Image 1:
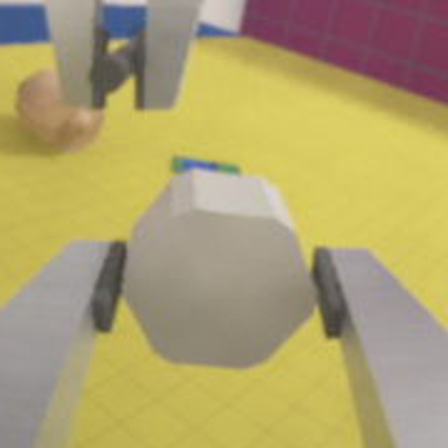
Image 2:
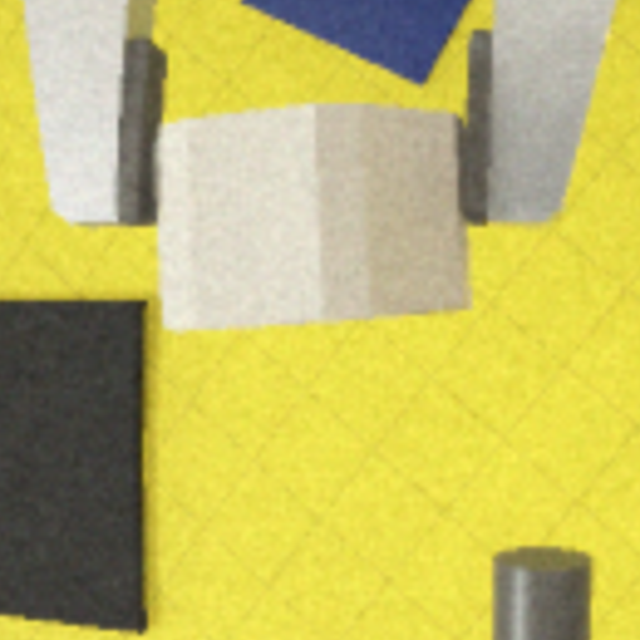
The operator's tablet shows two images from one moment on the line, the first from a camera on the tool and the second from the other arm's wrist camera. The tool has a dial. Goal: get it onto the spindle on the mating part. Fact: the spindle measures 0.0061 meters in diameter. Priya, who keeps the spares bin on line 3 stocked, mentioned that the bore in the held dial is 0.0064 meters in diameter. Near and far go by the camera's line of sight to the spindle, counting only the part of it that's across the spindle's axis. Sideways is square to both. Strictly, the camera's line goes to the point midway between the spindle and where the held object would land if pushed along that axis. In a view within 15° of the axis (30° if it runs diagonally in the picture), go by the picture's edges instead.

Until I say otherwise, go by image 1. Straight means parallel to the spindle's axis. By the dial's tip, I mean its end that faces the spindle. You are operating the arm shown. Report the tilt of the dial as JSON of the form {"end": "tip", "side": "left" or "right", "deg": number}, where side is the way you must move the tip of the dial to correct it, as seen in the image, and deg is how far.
{"end": "tip", "side": "right", "deg": 4}
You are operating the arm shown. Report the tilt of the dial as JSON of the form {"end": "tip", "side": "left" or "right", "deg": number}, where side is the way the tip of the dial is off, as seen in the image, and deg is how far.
{"end": "tip", "side": "left", "deg": 4}
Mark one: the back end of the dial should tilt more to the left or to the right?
left
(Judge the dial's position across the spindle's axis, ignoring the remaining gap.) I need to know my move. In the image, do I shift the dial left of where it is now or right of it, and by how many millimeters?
Left of it, 25.8 mm
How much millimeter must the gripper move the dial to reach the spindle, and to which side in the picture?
25.8 mm to the left
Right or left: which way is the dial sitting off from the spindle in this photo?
right
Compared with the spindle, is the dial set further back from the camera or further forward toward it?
Further back
